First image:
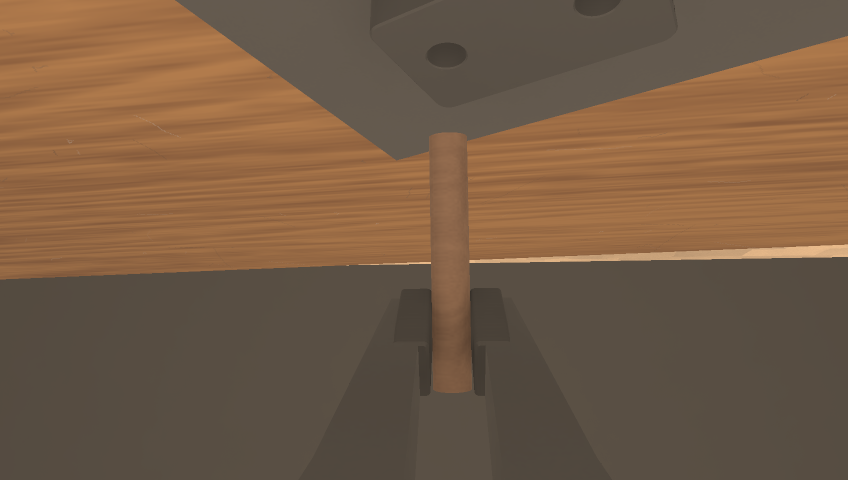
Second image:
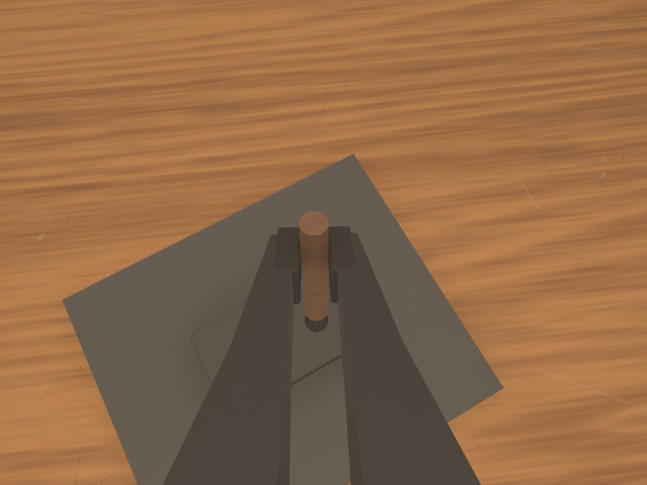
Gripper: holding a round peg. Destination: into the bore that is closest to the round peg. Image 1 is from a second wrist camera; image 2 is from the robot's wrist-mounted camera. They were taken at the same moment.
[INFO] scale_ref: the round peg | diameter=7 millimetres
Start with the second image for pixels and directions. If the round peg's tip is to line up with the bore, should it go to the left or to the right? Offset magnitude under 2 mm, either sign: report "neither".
neither
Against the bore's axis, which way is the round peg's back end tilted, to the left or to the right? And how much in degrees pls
1° left
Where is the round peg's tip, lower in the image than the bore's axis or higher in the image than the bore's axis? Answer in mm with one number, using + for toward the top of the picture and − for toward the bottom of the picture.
0
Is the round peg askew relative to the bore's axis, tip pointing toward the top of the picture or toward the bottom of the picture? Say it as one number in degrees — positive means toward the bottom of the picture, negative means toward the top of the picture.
15
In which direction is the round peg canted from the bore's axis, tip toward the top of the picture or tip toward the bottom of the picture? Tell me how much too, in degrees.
15° down
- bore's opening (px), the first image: [446, 56]
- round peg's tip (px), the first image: [447, 137]
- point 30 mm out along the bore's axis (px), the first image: [448, 199]
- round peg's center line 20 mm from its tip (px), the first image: [449, 245]
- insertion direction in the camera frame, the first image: [0.00, -0.95, 0.32]
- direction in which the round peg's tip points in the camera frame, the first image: [-0.02, -1.00, 0.06]
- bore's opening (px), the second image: [316, 320]
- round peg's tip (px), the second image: [316, 310]
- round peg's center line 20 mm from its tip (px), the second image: [315, 277]
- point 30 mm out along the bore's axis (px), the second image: [316, 302]
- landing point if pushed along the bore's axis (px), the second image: [316, 320]
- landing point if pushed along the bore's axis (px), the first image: [446, 56]
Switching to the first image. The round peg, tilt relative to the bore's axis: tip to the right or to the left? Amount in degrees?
0°
